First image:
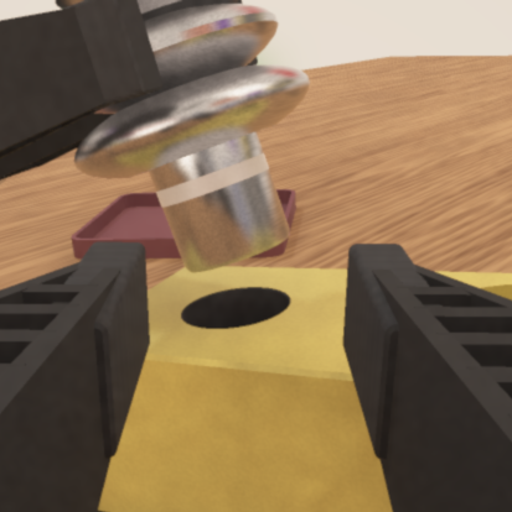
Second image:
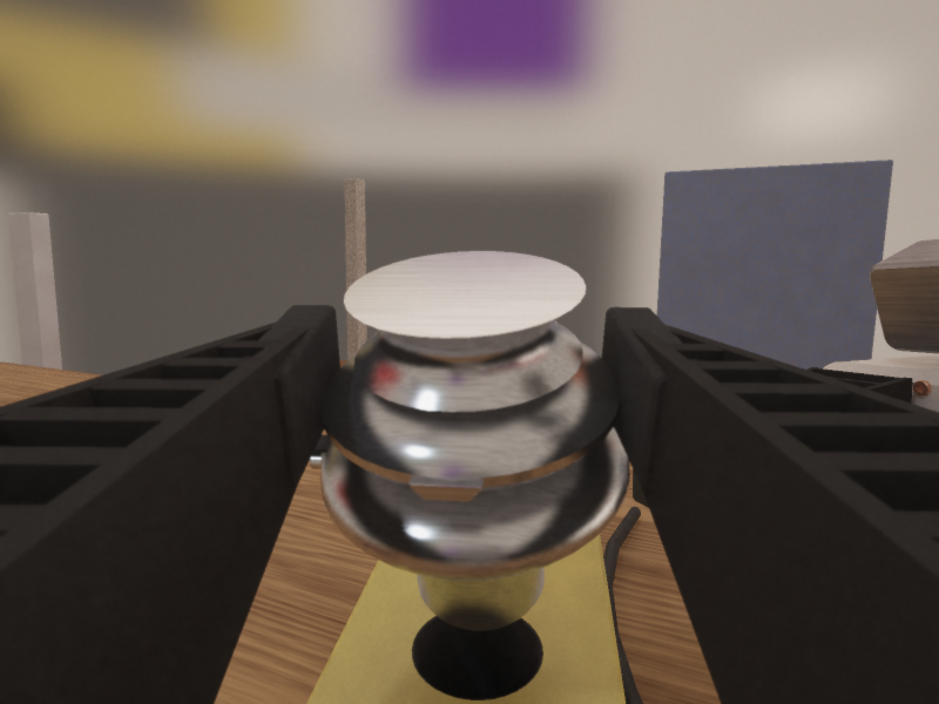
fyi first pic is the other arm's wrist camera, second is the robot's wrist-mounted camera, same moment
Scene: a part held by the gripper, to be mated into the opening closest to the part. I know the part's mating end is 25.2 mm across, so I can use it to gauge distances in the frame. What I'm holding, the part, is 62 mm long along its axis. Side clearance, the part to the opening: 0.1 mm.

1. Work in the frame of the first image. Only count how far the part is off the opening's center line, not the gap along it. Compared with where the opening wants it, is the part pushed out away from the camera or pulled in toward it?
Pulled in
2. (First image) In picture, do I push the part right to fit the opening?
No
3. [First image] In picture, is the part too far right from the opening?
Yes
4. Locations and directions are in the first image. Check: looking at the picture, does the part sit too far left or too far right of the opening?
Too far right
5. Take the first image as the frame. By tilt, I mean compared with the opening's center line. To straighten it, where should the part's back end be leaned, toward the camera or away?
It should be leaned toward the camera.
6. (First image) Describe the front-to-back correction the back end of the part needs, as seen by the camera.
Leaning toward the camera
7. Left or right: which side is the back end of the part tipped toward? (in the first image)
Left
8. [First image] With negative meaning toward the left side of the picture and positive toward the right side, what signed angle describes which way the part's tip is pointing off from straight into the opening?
+11°
